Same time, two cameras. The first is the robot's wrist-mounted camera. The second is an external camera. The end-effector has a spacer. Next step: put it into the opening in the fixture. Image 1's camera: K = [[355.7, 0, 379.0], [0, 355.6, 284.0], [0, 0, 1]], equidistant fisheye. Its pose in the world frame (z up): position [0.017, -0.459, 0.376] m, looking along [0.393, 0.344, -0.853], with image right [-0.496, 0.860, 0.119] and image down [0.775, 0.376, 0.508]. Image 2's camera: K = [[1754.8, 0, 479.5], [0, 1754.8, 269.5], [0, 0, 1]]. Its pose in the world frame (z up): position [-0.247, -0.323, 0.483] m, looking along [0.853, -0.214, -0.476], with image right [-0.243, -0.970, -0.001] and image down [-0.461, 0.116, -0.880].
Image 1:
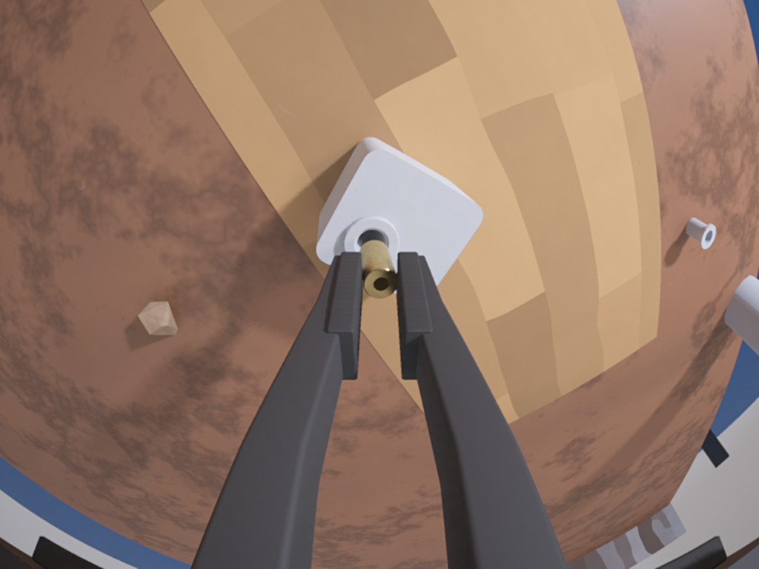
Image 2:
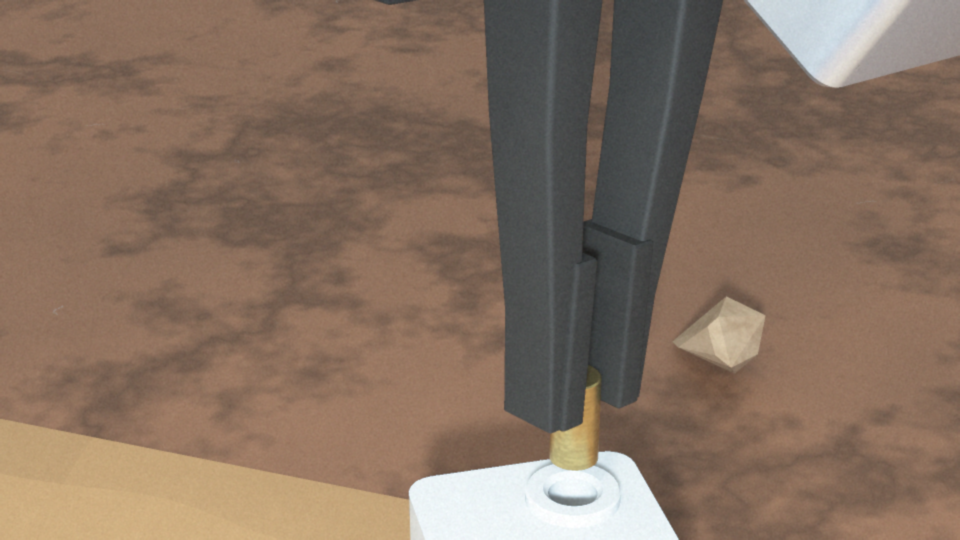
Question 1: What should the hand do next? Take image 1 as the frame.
It's lined up and straight, so slide it straight in.
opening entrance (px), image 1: [371, 244]
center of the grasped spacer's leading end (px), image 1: [374, 254]
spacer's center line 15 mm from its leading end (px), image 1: [378, 274]
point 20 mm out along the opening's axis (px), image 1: [377, 269]
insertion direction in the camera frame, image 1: [-0.12, -0.51, 0.85]
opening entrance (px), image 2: [572, 488]
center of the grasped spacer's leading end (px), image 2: [573, 456]
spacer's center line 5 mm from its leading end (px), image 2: [574, 437]
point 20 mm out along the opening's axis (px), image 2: [575, 413]
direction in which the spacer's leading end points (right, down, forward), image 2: [0.00, 0.88, 0.47]
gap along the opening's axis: 8 mm
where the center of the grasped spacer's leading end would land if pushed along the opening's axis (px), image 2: [572, 488]
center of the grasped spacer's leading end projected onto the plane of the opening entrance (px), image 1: [371, 244]
